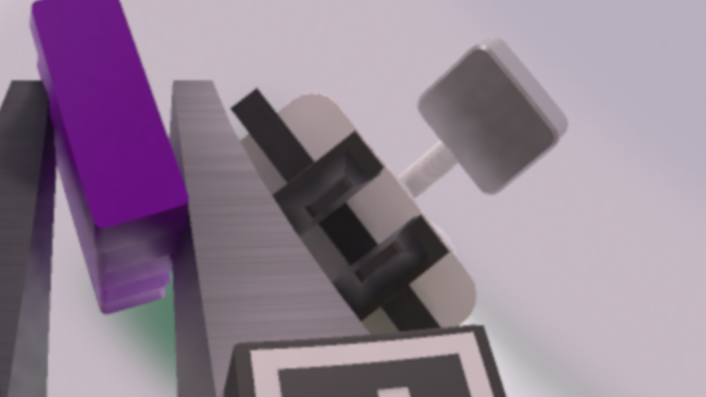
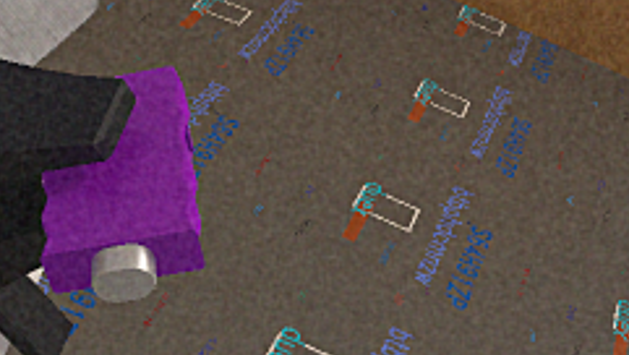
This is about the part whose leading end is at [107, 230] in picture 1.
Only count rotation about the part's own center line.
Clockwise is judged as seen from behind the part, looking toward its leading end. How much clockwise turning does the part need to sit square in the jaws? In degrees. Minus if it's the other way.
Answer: 17
